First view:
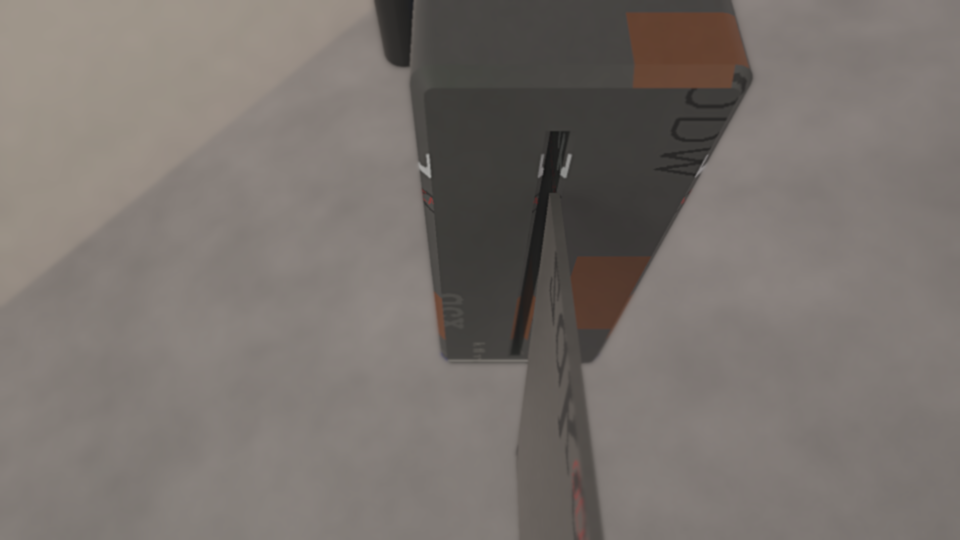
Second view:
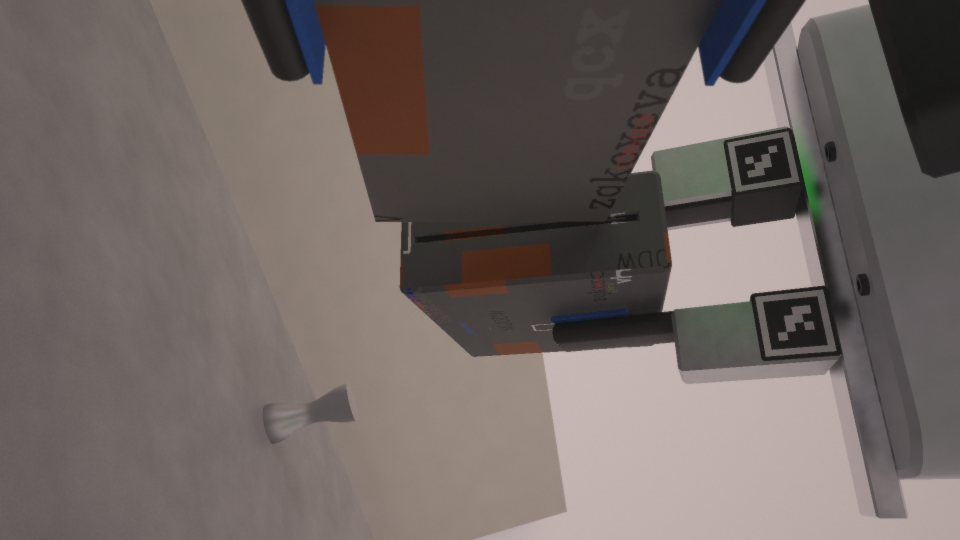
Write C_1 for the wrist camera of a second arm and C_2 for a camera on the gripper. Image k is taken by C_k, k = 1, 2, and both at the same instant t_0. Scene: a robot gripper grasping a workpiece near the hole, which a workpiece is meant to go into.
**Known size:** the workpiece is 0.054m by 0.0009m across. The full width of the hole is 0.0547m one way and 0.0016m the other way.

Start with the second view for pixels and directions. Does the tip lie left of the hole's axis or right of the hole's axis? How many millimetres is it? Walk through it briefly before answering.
Tip at (490, 220), hole at (521, 228)
Gap along the axis ≈ 7.2 mm
Pushed straight in, it lands at (496, 232)
Its miss has a component of 24.5 px left
Scale that way ≈ 4.1 px/mm
Offset = 24.5 / 4.1 = 6.0 mm
=> left, 6.0 mm
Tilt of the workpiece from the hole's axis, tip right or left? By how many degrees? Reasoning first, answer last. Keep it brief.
Tip at (490, 220)
50 mm back along its center line: (507, 85)
If it were straight, that would be at (430, 94)
The difference has a component of 74.9 px right
At about 6.27 px/mm, that's 74.9 / 6.27 = 11.9 mm
Its back end leans asin(11.9 / 50) = 14° that way, so its tip points left
=> left, 14°
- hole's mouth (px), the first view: (530, 282)
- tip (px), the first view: (531, 356)
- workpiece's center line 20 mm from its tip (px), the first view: (542, 518)
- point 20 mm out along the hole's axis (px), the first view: (539, 451)
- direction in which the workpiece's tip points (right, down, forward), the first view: [0.01, -0.75, 0.67]
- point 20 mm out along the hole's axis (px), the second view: (507, 191)
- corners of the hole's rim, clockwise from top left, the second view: (417, 236), (633, 213), (634, 219), (416, 242)
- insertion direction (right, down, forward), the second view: [0.23, 0.33, 0.91]
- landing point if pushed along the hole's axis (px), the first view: (528, 303)
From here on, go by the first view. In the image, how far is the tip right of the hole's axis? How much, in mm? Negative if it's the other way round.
-0.3
